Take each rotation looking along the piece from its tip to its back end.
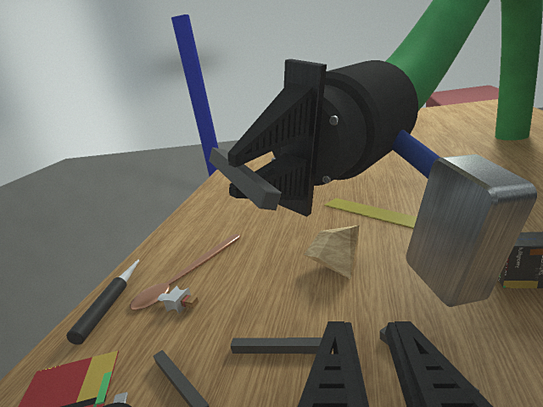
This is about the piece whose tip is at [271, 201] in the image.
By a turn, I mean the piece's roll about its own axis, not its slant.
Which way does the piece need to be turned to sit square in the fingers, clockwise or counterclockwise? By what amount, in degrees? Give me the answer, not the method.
19° counterclockwise

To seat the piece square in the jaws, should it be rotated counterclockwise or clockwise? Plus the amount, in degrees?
19° counterclockwise
